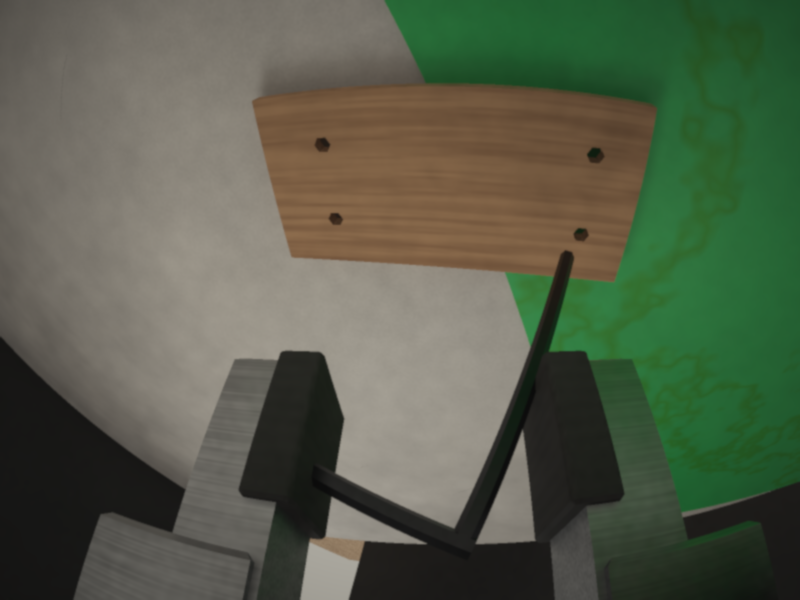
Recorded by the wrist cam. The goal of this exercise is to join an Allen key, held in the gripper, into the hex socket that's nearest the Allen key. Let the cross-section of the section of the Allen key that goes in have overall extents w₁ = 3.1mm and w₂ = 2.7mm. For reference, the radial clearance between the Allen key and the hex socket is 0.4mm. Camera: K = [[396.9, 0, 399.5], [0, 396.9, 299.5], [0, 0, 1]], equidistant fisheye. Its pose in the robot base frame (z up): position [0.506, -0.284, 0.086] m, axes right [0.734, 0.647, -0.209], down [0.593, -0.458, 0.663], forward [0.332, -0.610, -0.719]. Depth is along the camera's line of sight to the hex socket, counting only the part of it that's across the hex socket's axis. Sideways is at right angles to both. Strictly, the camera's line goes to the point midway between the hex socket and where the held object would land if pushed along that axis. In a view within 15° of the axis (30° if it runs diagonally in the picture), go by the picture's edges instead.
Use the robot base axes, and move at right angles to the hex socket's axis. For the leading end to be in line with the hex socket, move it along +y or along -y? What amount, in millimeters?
3 mm +y
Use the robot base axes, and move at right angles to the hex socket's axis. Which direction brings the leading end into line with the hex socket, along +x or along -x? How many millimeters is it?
3 mm +x
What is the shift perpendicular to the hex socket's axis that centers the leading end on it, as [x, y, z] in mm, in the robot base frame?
[2.9, 3.2, 0.0]
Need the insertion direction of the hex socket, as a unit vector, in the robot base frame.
[0.00, 0.00, -1.00]
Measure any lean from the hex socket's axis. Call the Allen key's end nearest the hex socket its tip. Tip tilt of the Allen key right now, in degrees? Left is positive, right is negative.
-15°
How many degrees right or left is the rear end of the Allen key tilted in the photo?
15° left.
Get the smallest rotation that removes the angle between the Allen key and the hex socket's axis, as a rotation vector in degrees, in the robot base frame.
[-11, 11, 0]
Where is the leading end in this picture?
[567, 255]
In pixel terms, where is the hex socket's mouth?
[581, 234]
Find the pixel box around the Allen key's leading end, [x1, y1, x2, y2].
[561, 249, 574, 261]
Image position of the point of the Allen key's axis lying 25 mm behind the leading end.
[543, 337]
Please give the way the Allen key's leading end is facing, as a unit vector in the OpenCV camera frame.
[0.46, -0.62, 0.63]
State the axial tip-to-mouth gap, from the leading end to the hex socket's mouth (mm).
9
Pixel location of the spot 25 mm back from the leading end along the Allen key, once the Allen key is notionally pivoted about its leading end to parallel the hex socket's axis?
[583, 344]
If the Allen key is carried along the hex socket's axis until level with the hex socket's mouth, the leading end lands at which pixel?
[562, 233]
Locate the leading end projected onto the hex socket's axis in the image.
[587, 256]
